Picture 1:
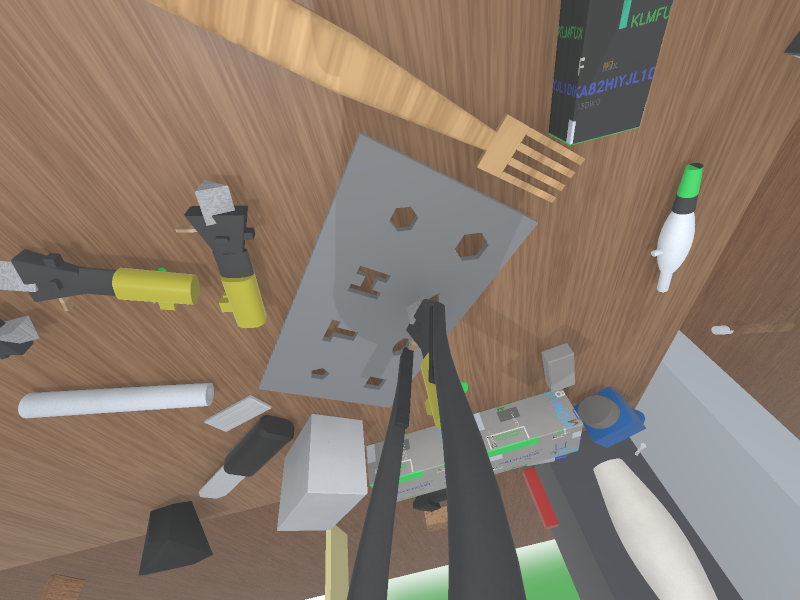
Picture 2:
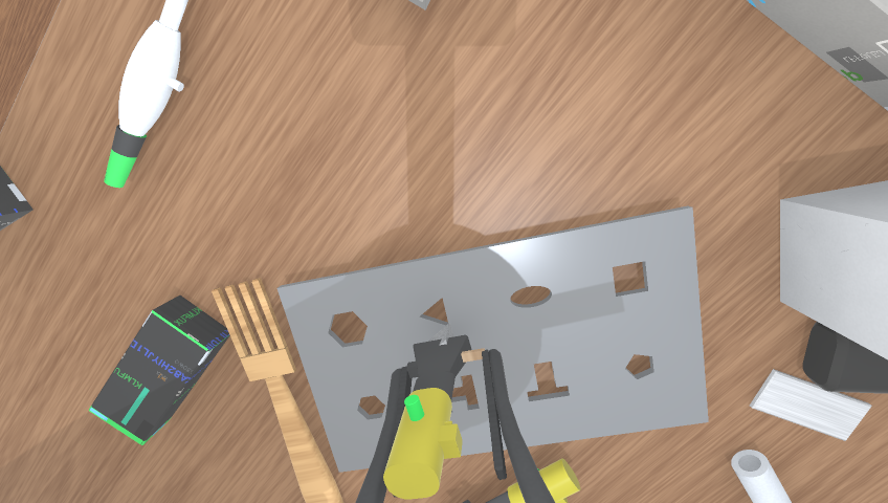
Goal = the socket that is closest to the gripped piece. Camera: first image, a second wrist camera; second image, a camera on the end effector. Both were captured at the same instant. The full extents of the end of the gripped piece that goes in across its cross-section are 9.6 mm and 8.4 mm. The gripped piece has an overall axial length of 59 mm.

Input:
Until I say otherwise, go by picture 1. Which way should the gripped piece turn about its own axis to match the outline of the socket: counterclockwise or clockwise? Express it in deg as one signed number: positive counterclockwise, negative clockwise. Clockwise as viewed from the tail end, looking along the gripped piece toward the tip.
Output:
-3

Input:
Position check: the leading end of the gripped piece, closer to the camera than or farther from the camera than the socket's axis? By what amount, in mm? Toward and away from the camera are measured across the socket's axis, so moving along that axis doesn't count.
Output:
closer, 3.7 mm

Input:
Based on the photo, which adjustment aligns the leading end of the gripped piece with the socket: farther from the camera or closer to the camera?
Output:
farther

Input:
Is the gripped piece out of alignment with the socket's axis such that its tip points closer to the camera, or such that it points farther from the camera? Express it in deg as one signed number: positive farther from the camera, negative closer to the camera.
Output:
5

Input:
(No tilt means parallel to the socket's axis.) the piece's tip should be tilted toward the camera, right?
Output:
yes
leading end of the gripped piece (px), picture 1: (418, 305)
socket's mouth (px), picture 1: (432, 302)
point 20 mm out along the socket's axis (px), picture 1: (443, 334)
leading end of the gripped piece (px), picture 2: (445, 335)
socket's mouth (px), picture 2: (436, 313)
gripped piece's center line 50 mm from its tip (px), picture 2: (418, 449)
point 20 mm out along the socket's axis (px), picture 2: (431, 341)
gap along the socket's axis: 2.9 mm
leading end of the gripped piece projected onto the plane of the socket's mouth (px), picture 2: (446, 331)
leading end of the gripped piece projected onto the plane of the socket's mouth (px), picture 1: (417, 301)

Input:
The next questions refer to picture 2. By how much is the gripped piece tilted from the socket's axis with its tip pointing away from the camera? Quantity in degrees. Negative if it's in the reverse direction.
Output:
-5

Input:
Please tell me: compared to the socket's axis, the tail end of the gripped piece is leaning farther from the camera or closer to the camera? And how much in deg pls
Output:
farther, 5 deg
